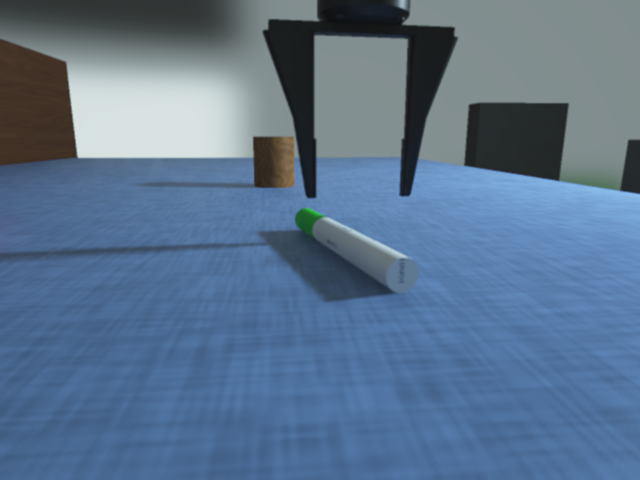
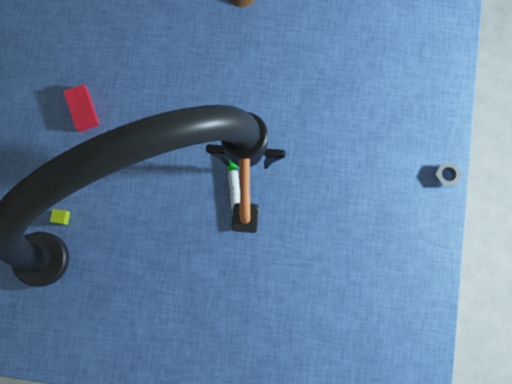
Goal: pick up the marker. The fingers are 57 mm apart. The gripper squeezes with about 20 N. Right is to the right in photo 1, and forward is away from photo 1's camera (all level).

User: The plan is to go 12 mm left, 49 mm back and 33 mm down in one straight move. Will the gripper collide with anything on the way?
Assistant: Yes
